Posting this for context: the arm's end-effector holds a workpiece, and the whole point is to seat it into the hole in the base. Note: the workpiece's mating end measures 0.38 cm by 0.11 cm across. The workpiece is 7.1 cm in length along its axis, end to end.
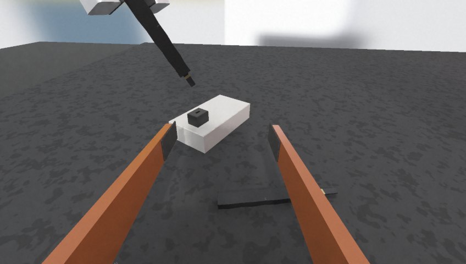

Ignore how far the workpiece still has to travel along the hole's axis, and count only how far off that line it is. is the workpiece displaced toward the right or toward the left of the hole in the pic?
toward the left

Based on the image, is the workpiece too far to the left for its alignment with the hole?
Yes

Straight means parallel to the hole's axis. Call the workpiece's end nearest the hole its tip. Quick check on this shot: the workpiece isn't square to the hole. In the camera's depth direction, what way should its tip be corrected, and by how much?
Toward the camera, 23°

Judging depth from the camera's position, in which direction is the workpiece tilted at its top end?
Toward the camera's position

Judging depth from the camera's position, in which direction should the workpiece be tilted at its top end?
Away from the camera's position

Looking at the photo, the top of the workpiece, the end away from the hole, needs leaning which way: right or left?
right
